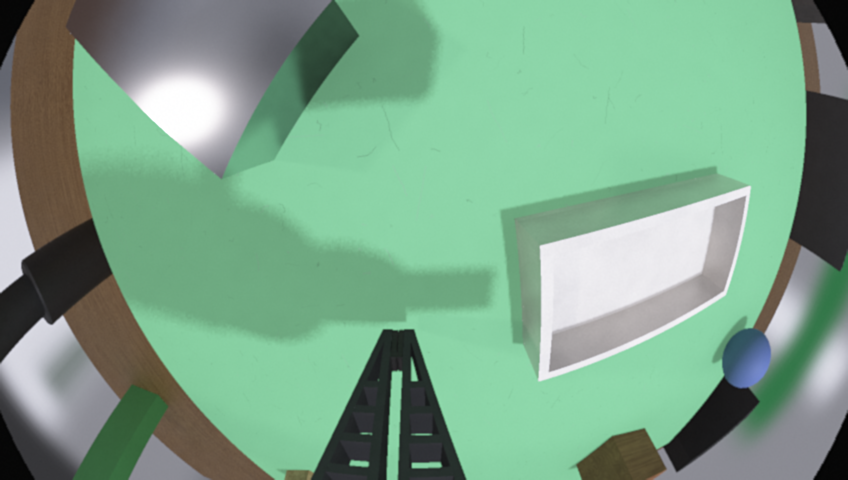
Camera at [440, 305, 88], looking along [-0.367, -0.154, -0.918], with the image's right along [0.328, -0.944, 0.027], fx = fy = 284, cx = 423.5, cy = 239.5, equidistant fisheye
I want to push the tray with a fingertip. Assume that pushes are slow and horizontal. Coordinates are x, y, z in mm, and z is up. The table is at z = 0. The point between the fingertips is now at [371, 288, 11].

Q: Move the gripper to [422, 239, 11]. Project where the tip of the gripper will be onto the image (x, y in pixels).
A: [582, 253]

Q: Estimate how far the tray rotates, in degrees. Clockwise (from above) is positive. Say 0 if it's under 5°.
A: 11
